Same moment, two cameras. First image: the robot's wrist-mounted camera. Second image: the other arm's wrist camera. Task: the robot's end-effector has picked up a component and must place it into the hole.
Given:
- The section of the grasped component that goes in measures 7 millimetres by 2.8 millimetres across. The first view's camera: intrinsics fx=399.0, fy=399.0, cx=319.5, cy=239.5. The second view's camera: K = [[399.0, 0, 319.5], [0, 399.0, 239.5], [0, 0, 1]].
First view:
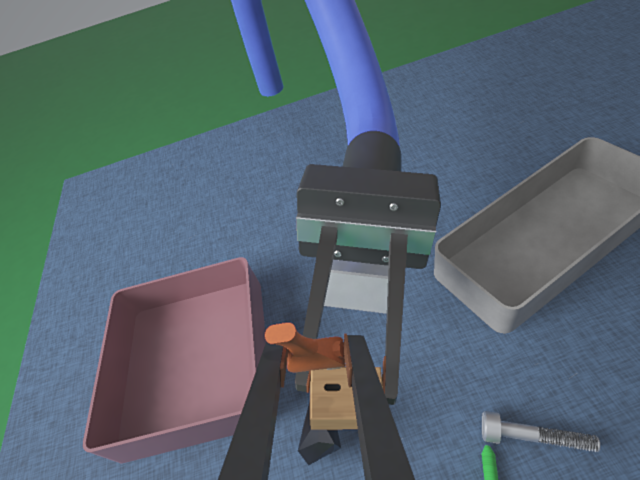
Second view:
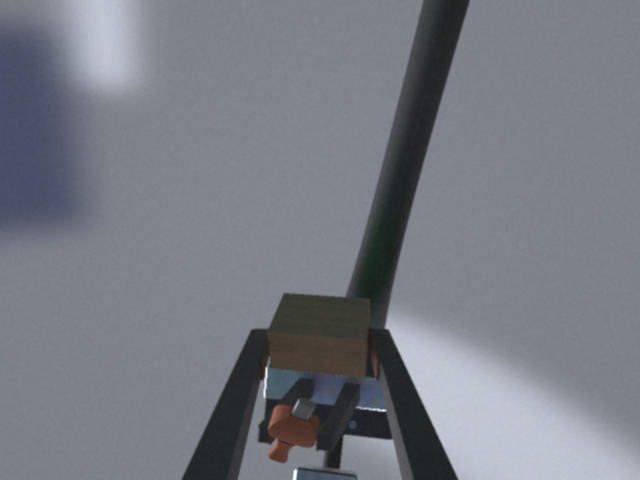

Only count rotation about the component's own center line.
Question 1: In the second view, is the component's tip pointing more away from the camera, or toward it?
toward

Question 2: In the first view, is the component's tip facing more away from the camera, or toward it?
away
